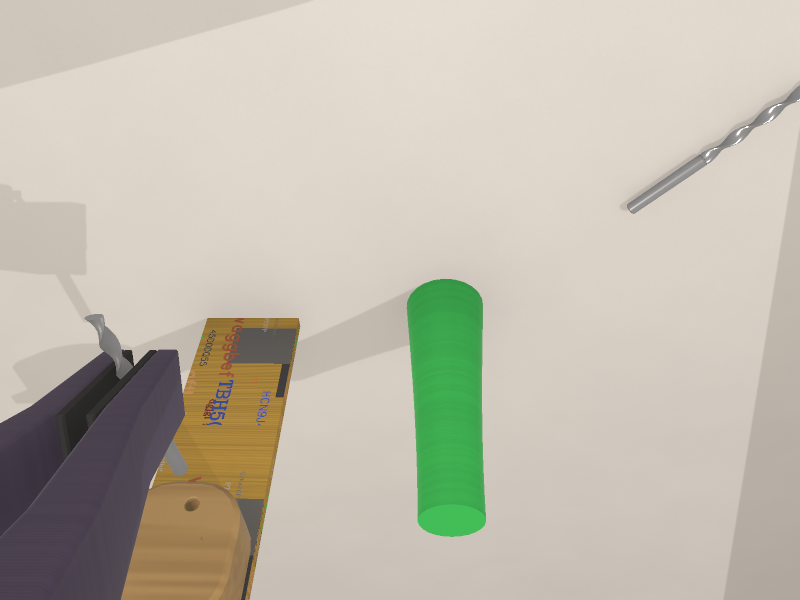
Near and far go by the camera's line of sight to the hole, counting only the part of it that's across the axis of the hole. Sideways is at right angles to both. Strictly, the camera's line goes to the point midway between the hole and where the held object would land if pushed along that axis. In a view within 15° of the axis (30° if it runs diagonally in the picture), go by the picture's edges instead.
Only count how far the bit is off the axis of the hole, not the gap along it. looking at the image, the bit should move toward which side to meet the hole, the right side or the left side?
the left side
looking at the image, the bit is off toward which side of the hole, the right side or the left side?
the right side
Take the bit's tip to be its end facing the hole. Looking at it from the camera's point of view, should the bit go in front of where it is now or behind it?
front
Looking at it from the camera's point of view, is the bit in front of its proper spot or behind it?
behind
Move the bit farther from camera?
No
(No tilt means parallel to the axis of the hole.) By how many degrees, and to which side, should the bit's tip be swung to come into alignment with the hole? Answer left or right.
2 degrees, left
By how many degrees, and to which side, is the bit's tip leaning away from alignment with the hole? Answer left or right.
2 degrees, right
